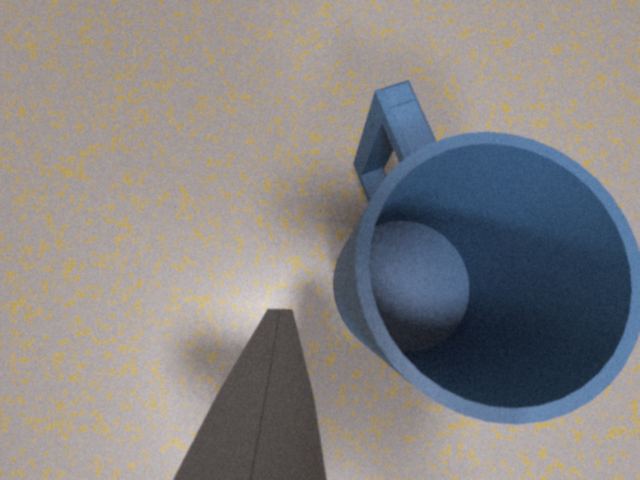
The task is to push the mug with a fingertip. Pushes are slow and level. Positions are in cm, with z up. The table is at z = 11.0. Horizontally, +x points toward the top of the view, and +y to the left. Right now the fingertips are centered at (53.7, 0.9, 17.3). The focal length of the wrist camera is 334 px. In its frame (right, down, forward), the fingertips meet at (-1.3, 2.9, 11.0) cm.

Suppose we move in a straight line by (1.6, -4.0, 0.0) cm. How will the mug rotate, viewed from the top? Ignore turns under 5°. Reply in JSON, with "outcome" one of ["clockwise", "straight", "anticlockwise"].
{"outcome": "straight"}
